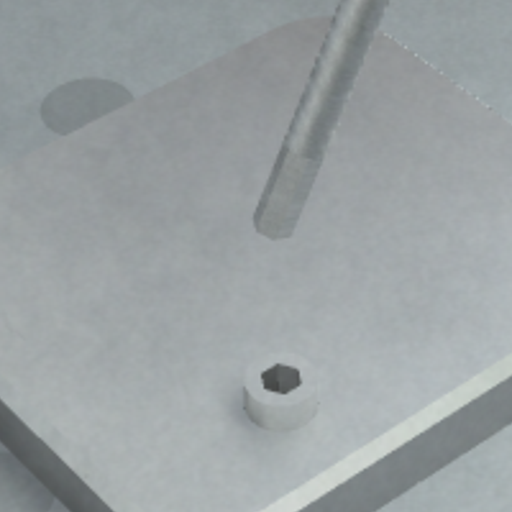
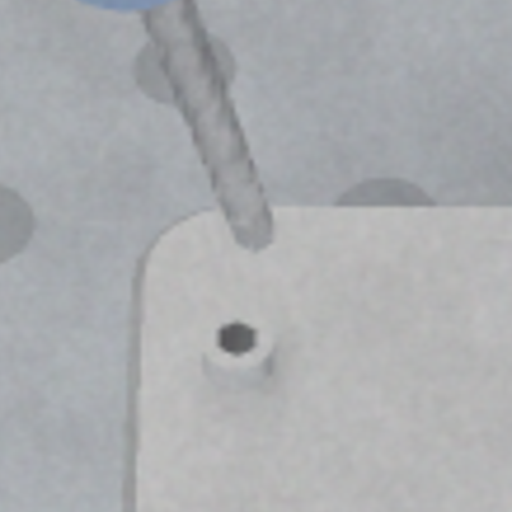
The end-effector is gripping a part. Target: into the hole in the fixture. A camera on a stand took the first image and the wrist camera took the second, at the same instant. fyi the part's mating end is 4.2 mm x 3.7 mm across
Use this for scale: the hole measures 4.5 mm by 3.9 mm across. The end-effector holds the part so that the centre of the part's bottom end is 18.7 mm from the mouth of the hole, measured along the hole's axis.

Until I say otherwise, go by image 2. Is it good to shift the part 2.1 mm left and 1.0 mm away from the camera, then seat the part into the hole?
Not yet. Swing the part's upper end 6.0 degrees right and 21.8 degrees away from the camera, pivoting on its tip. Then make that move, and slide it straight in.

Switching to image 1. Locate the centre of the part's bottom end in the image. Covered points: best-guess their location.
(270, 229)

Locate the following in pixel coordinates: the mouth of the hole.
(281, 379)

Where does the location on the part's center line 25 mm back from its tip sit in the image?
(359, 14)

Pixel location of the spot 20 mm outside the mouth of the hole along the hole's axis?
(276, 235)

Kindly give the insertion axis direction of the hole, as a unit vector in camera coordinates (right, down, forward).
[0.01, 0.72, 0.69]

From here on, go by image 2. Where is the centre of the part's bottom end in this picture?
(255, 232)

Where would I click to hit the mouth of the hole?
(236, 338)

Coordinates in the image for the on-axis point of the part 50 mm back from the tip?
(187, 57)

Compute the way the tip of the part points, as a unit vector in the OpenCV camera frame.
[0.09, 0.18, 0.98]

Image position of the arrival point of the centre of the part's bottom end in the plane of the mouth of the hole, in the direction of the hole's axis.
(257, 346)

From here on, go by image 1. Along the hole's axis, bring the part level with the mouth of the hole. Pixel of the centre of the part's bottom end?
(275, 363)

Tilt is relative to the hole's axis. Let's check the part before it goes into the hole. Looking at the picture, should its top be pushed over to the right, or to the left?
Left

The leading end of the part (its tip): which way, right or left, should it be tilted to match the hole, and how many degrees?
Right, 20.6°
